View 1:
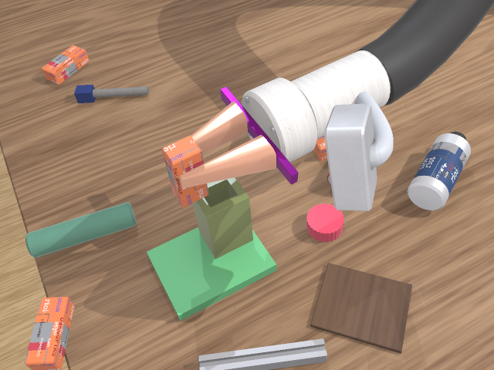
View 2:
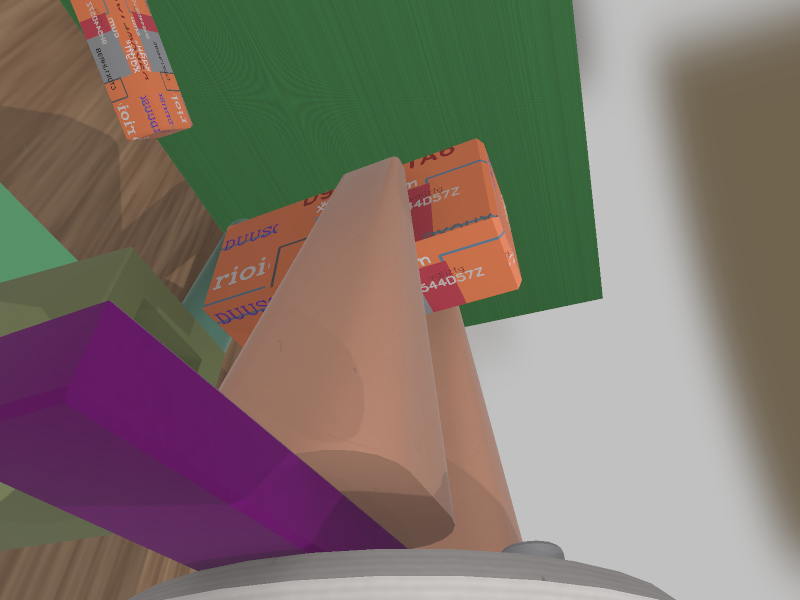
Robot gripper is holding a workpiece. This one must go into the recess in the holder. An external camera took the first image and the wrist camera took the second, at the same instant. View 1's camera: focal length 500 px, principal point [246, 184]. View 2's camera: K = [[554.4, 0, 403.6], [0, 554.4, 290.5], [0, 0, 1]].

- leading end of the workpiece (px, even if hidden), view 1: [190, 194]
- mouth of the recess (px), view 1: [218, 193]
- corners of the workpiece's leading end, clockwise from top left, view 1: [174, 193], [198, 181], [207, 195], [183, 207]
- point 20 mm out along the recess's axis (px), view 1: [216, 176]
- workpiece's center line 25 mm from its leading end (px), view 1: [186, 174]
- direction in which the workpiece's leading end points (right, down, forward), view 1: [0.03, 0.58, 0.82]
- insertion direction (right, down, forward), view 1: [0.06, 0.63, 0.77]
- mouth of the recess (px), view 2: [154, 382]
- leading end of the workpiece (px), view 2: [238, 294]
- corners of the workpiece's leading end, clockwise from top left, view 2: [225, 234], [266, 281], [250, 355], [202, 309]
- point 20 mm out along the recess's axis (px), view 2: [257, 360]
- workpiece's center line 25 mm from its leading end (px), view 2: [350, 258]
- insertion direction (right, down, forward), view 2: [-0.95, 0.22, 0.22]
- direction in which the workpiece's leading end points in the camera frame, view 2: [-0.92, 0.27, 0.27]
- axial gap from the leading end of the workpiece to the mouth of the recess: 0.0095 m
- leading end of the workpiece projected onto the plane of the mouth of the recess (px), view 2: [196, 304]
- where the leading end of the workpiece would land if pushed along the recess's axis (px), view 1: [192, 201]
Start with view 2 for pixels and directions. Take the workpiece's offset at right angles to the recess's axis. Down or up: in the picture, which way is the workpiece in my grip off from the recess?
up
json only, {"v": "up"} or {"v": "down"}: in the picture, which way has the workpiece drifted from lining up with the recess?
{"v": "up"}
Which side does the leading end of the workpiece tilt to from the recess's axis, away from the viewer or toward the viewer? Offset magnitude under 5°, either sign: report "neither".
neither
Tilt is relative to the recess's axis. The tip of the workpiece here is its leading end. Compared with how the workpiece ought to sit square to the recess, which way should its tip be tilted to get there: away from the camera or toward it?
Toward it
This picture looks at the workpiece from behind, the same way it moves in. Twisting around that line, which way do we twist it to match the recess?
Clockwise.
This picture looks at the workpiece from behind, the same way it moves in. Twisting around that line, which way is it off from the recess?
Counterclockwise.
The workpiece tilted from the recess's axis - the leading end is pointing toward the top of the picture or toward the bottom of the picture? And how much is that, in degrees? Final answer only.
3° down
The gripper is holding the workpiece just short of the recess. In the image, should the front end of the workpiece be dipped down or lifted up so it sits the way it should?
up
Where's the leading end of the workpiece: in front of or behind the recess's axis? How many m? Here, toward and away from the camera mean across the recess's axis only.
0.0176 m behind
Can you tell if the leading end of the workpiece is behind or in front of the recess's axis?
behind
